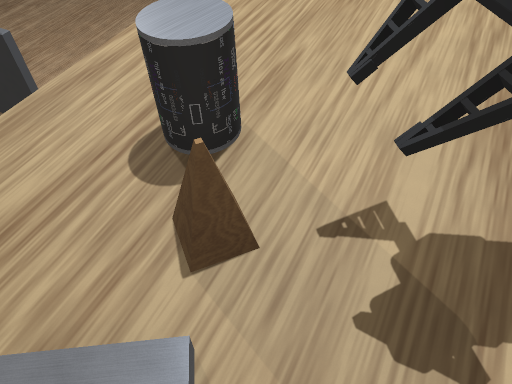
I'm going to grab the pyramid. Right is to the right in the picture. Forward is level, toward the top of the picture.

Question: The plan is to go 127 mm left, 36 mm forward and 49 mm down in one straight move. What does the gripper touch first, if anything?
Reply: The pyramid
